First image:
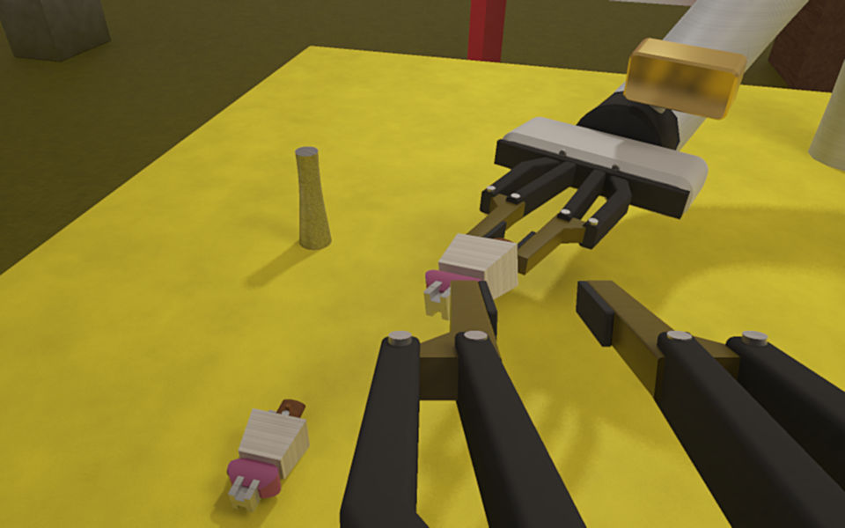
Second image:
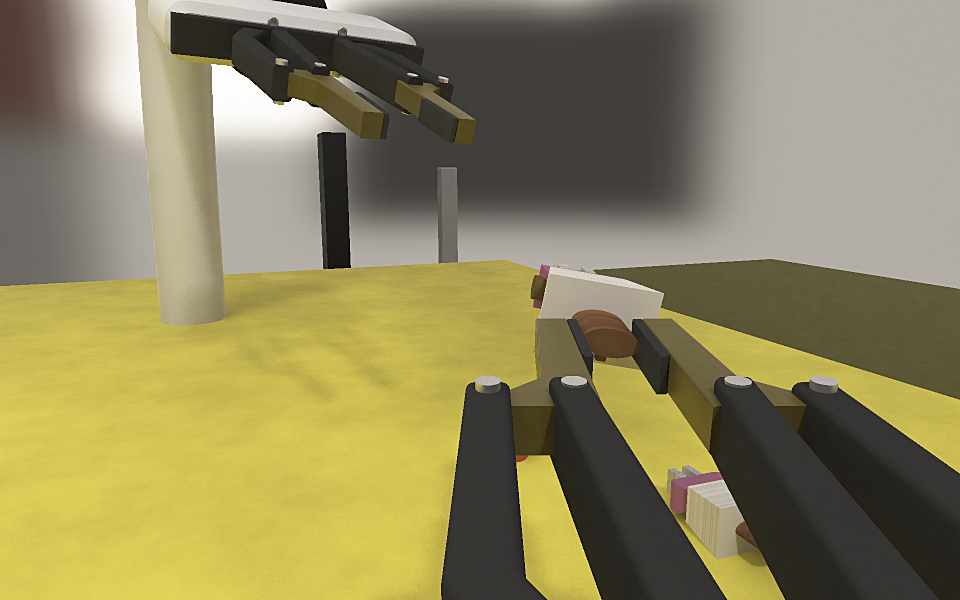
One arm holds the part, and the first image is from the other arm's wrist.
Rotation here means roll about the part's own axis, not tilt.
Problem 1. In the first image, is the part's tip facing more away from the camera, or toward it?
toward
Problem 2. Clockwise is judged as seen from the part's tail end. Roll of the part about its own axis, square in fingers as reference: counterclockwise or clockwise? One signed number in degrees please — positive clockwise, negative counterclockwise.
10.3
